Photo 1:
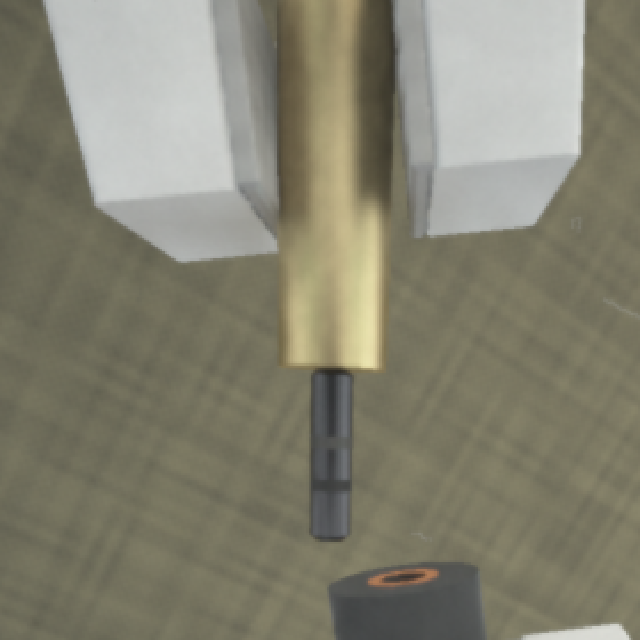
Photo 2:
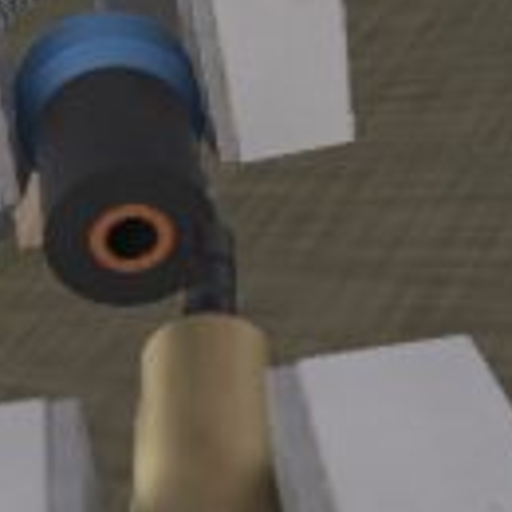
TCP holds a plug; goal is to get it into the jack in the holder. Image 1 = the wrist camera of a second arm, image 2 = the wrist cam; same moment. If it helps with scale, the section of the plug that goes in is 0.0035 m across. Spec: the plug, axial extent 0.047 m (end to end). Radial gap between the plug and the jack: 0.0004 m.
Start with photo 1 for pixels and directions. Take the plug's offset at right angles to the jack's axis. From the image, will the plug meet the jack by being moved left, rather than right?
No
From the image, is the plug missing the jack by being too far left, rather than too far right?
Yes
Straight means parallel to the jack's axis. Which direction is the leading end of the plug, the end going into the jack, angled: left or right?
left
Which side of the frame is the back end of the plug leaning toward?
Right
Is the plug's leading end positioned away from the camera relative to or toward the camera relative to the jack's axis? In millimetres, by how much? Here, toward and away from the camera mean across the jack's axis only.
toward, 2 mm
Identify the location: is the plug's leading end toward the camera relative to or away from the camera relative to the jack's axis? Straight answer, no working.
toward
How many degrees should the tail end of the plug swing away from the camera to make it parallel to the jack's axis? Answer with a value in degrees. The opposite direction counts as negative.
2
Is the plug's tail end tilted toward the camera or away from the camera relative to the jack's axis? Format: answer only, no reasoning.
toward
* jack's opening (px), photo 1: (403, 577)
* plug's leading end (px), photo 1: (329, 539)
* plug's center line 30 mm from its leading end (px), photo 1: (335, 151)
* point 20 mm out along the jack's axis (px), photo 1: (373, 346)
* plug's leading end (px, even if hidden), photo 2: (211, 237)
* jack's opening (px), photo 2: (131, 238)
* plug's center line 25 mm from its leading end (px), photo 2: (207, 496)
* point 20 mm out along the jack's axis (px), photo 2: (164, 423)
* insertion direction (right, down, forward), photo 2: [-0.12, -0.59, 0.80]
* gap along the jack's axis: 5 mm
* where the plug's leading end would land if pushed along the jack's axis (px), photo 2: (201, 201)
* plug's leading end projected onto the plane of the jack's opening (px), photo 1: (337, 591)
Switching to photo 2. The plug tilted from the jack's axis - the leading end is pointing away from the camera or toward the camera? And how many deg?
away, 2°
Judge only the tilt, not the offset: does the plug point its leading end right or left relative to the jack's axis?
right
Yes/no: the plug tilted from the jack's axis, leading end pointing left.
no
